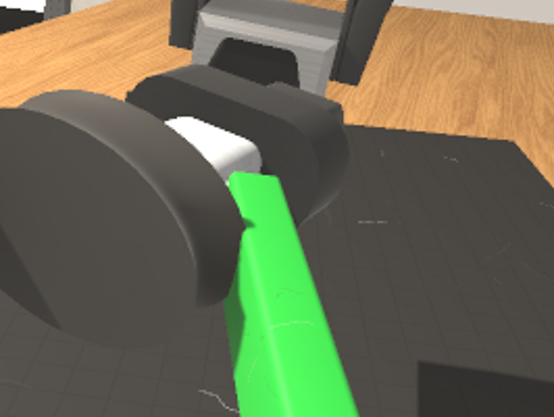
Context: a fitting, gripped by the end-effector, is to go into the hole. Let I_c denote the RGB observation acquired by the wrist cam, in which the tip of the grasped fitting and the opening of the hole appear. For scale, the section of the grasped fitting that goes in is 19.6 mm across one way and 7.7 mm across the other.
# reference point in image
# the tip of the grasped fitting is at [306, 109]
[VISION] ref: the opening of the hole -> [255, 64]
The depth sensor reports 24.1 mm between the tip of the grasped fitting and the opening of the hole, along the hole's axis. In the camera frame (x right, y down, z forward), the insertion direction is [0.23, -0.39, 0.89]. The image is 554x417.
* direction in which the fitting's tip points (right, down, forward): [0.57, -0.27, 0.78]
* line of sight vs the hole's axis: 17°
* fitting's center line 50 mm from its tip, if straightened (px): [277, 217]
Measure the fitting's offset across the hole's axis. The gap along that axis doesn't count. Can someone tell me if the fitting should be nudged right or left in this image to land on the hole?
It should be nudged left.
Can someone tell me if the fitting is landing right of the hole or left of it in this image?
It's landing right of it.
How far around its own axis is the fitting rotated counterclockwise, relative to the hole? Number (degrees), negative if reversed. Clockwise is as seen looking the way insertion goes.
0
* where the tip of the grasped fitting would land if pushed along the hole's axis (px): [314, 75]
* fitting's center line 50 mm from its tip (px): [161, 176]
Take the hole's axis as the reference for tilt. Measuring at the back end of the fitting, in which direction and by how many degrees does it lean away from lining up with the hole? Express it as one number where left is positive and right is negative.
+22°
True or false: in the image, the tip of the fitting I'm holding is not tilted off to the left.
True
